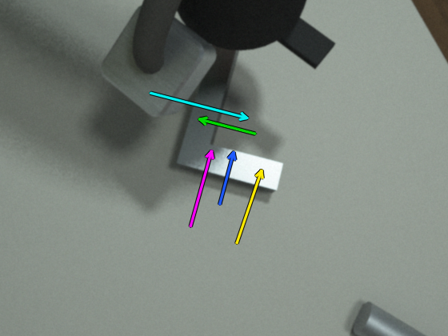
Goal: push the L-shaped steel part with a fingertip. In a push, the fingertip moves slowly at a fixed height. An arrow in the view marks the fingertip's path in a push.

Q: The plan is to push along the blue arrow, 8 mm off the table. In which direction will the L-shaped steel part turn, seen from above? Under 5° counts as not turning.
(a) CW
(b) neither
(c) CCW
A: c
